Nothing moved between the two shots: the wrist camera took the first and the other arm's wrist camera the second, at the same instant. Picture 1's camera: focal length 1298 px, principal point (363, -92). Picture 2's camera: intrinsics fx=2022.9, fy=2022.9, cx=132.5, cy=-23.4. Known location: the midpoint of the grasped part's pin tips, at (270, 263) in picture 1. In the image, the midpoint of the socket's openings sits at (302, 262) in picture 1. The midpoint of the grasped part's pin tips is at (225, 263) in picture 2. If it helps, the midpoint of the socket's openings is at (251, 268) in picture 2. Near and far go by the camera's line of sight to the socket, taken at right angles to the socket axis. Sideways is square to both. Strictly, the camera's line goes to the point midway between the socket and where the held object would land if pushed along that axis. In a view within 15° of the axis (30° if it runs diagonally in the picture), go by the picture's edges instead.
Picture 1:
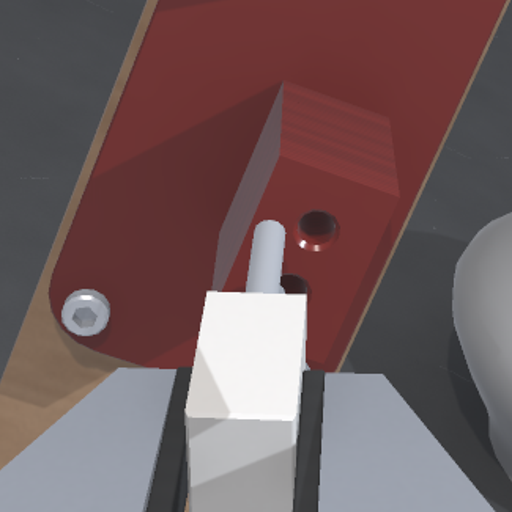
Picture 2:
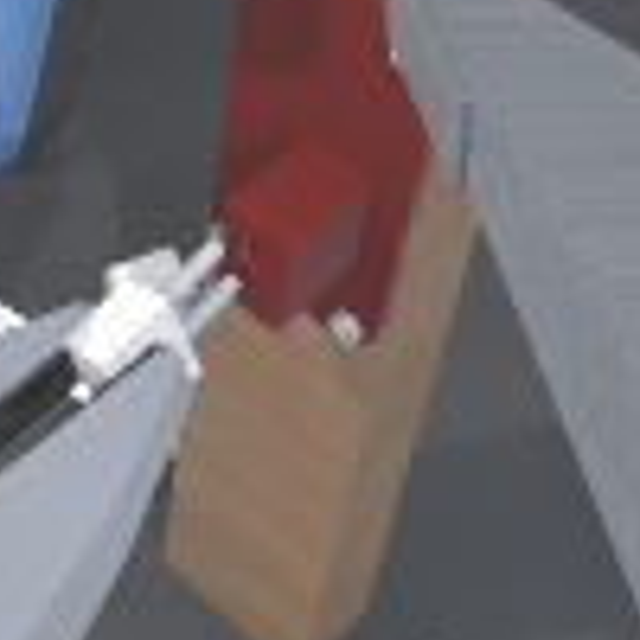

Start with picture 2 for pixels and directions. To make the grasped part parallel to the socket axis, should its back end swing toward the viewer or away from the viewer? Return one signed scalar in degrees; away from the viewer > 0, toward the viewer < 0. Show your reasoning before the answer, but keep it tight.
If it were straight, the grasped part would be seen about 60° from end-on
It's seen about 69° from end-on
Its back end leans 69 - 60 = 9° away from the viewer, so its tip points toward the viewer
So: -9
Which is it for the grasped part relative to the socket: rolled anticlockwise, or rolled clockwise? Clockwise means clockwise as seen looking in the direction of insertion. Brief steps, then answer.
Across its tip, its midline runs from (218, 260) to (231, 267)
Matched to the socket, that would run from (217, 258) to (232, 269)
So it's rolled about 21° anticlockwise
So: anticlockwise
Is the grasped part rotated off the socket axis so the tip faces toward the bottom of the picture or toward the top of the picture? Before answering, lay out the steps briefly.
Tip at (225, 263)
20 mm back along its center line: (138, 352)
If it were straight, that would be at (137, 340)
The difference has a component of 10.2 px toward the bottom of the picture
At about 6.71 px/mm, that's 10.2 / 6.71 = 1.5 mm
Its back end leans asin(1.5 / 20) = 4° that way, so its tip points toward the top of the picture
So: up
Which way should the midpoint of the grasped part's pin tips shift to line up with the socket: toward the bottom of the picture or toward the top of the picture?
down
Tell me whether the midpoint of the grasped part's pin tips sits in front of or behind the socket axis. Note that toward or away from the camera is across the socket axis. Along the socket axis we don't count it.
behind
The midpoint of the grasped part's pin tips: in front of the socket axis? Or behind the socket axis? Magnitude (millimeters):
behind, 1.4 mm
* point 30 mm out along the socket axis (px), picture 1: (299, 455)
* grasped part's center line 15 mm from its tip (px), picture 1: (256, 372)
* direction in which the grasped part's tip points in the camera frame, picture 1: [0.02, -0.43, 0.90]
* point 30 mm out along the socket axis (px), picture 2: (118, 385)
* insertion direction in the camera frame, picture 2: [0.68, -0.49, 0.54]
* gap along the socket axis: 2.2 mm
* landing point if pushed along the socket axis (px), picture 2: (234, 256)
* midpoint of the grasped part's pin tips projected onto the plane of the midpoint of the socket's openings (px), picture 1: (270, 252)
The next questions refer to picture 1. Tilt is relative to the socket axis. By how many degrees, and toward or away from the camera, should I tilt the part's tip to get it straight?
10 degrees, away from the camera.
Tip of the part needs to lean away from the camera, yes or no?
Yes
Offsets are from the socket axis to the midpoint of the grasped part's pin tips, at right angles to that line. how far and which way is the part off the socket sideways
3.3 mm left
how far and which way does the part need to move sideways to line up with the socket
3.3 mm right
